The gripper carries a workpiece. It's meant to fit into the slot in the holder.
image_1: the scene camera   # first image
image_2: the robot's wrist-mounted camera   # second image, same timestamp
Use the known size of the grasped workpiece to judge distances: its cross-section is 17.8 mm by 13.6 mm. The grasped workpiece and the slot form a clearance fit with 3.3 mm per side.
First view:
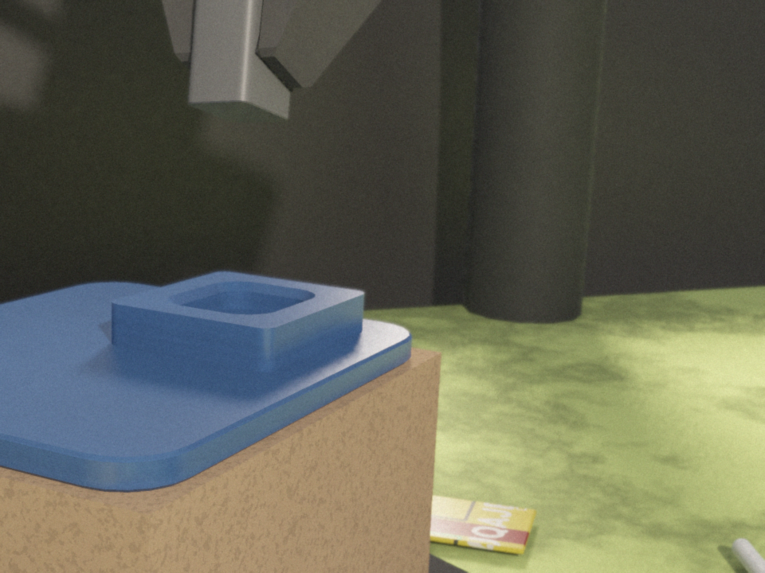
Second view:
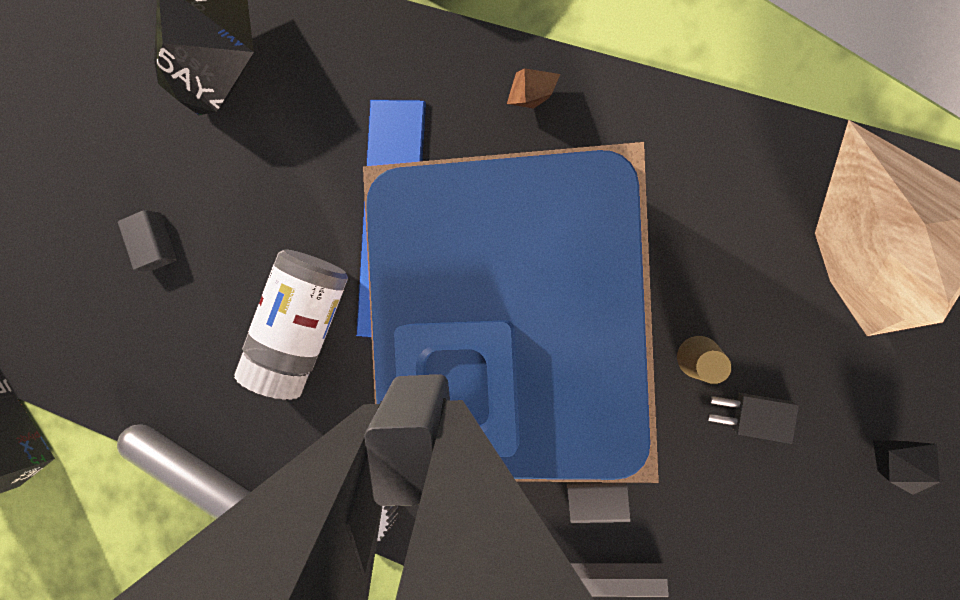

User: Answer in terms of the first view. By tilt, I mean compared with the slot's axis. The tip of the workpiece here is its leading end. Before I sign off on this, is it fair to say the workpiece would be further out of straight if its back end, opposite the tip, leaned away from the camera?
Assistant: Yes
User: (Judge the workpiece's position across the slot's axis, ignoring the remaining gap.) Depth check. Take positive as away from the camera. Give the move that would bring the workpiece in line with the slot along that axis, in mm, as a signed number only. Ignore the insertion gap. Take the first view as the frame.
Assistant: +1.2
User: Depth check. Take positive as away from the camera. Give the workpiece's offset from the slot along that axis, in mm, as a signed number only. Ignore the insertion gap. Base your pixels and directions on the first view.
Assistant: -1.2
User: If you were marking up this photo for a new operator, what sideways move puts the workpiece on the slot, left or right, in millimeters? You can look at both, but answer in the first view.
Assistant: Right, 1.7 mm
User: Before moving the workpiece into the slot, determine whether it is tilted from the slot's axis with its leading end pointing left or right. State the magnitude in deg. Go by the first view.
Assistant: 3° left
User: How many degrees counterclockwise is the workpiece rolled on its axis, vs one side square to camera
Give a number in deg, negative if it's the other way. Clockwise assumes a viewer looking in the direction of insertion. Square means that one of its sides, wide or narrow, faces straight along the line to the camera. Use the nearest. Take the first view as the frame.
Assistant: -32
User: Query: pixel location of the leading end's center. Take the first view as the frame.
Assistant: [238, 112]
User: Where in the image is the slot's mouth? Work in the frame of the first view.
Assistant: [243, 296]
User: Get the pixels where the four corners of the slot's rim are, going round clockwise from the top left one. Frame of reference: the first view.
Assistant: [165, 300], [233, 280], [316, 293], [254, 315]
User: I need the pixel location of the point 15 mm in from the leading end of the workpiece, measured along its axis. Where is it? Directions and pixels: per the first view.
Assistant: [244, 36]
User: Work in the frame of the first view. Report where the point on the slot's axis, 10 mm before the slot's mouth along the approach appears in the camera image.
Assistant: [244, 247]
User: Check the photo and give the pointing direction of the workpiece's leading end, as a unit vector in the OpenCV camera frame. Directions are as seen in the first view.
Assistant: [-0.07, 1.00, -0.06]
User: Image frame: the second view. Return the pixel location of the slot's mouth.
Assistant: [454, 390]
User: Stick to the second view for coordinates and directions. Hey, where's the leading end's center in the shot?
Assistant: [423, 408]
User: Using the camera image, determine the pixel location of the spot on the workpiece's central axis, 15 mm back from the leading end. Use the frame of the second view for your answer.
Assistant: [412, 439]
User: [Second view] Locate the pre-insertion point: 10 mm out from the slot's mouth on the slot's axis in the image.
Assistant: [446, 396]
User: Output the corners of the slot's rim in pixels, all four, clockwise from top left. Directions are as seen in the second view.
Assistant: [420, 351], [485, 349], [488, 430], [424, 430]
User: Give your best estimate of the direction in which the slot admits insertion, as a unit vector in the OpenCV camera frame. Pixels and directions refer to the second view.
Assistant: [0.18, -0.02, 0.98]
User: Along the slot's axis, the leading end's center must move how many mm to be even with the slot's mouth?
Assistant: 36.6 mm
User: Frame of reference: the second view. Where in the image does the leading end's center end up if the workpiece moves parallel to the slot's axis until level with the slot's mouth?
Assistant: [456, 384]
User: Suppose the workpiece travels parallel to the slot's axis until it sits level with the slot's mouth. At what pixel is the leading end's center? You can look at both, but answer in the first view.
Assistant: [234, 298]
